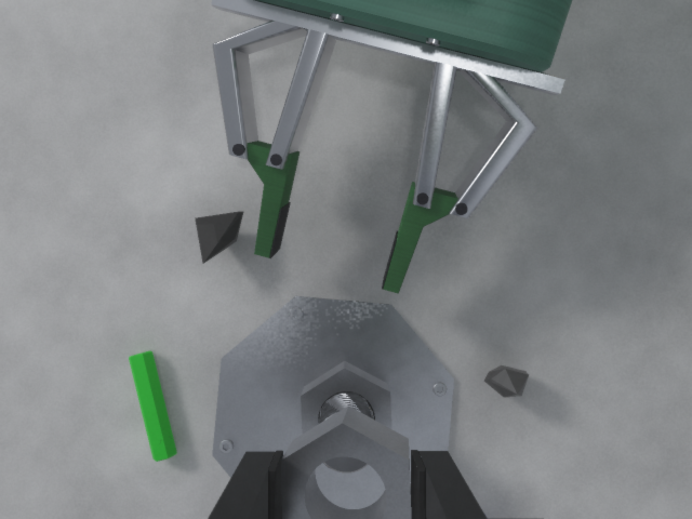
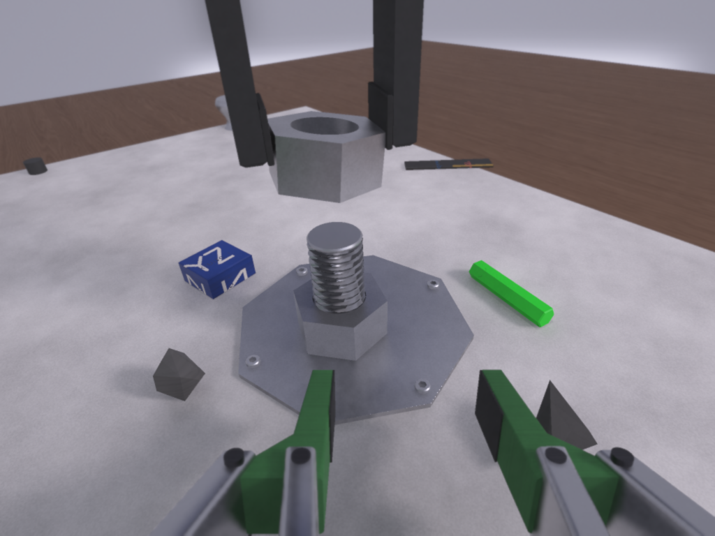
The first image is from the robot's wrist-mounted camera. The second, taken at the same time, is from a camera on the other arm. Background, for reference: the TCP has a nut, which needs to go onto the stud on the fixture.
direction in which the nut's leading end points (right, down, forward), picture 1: [0.10, 0.00, 0.99]
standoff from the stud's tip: 2.31 cm
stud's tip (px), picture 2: [334, 234]
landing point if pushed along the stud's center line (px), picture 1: [351, 450]
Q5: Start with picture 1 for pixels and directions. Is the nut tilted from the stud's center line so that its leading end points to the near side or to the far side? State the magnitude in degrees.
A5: 1 degree to the near side
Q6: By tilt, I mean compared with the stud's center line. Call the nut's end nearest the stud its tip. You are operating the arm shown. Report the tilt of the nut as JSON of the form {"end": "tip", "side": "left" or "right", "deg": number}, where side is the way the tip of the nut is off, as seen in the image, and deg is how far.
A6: {"end": "tip", "side": "right", "deg": 6}
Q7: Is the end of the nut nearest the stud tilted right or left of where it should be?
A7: right
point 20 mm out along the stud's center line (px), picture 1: [346, 460]
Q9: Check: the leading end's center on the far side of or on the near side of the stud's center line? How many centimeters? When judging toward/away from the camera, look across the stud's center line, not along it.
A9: 0.31 cm to the far side
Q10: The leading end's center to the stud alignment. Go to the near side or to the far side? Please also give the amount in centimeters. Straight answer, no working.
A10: 0.31 cm to the near side
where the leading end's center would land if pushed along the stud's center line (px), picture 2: [328, 231]
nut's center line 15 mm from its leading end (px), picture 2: [324, 140]
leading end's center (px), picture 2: [324, 179]
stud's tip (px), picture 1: [346, 442]
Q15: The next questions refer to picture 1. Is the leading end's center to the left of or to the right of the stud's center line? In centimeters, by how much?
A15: 0.16 cm right
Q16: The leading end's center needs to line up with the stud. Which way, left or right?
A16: left
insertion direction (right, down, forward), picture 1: [0.00, 0.02, 1.00]
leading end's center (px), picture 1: [351, 472]
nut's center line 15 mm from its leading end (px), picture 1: [347, 490]
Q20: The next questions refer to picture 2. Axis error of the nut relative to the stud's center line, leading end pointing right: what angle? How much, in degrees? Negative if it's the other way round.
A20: -5
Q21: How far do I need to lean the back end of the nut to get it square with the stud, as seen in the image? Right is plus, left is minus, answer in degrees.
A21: -5°
